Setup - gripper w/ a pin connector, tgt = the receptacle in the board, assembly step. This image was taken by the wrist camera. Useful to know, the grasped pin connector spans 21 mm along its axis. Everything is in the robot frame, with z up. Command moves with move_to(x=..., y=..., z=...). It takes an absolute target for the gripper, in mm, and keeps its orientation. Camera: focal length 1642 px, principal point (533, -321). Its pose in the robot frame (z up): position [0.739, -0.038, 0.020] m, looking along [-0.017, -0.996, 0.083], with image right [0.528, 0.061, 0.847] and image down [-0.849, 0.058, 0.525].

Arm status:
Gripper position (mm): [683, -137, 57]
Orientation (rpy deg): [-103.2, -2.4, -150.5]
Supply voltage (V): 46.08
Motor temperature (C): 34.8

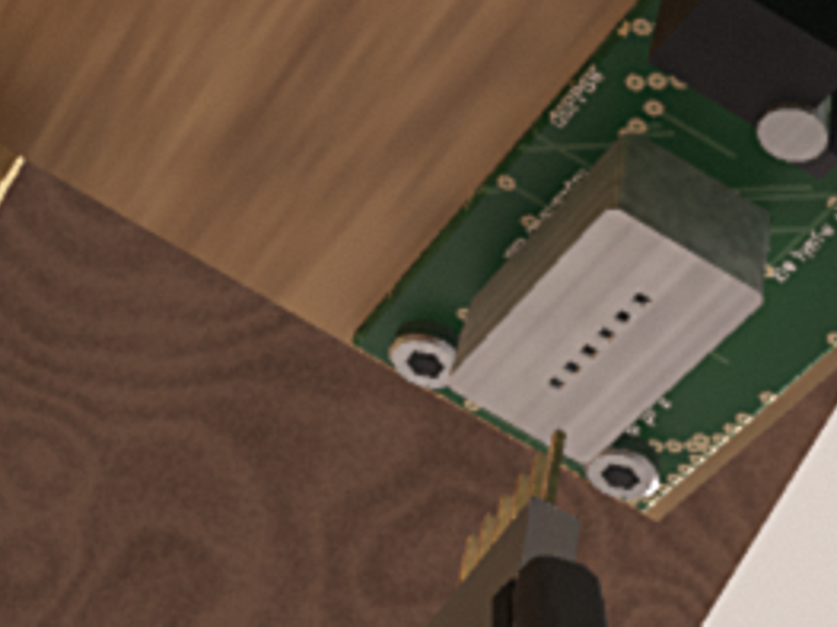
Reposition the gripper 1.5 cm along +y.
move_to(x=683, y=-122, z=57)
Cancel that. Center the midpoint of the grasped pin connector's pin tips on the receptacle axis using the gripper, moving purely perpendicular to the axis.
move_to(x=685, y=-136, z=60)
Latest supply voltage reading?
46.08 V
